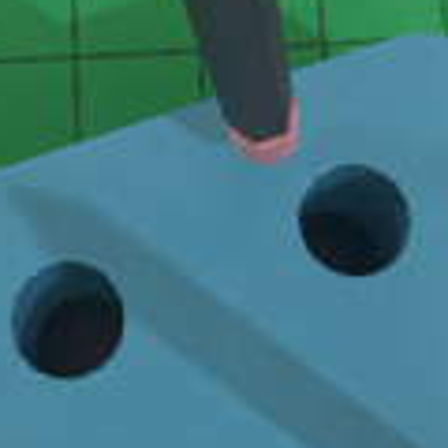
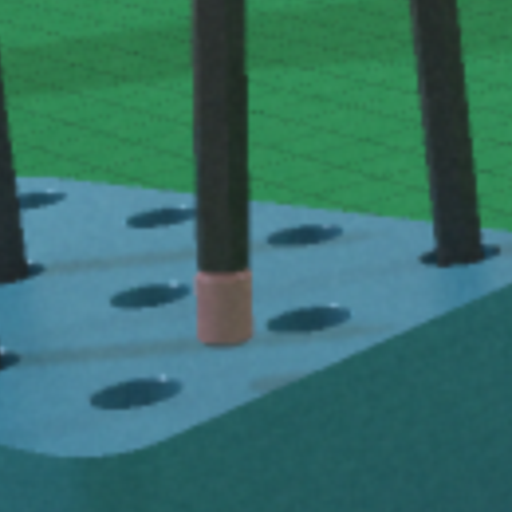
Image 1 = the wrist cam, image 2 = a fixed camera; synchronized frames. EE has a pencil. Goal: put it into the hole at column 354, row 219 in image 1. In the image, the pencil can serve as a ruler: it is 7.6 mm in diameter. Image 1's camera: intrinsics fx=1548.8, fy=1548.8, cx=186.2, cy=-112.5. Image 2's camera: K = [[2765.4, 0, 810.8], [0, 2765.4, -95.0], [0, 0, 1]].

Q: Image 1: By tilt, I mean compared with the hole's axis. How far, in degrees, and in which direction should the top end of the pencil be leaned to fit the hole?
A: 5.9° to the right
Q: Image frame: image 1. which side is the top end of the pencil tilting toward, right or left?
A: left
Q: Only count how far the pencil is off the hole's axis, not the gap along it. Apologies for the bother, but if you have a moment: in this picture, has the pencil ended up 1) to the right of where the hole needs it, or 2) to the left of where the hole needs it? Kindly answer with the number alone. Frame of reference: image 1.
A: 2
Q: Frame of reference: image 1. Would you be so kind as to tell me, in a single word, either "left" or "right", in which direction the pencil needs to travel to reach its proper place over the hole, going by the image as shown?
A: right
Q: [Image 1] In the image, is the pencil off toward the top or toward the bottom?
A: Top
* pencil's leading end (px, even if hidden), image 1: [265, 132]
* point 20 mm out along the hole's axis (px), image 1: [374, 186]
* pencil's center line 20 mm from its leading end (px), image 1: [254, 88]
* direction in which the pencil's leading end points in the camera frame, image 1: [0.10, 0.36, 0.93]
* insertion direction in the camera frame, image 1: [0.00, 0.37, 0.93]
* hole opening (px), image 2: [136, 392]
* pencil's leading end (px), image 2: [225, 343]
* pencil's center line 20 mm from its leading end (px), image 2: [222, 200]
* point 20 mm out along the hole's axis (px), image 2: [118, 253]
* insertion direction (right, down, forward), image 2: [0.08, 0.98, 0.16]
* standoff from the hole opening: 6.3 mm
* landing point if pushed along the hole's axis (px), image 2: [230, 386]
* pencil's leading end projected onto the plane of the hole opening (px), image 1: [263, 144]
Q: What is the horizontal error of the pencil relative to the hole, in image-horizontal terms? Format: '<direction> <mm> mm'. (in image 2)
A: right 12.7 mm
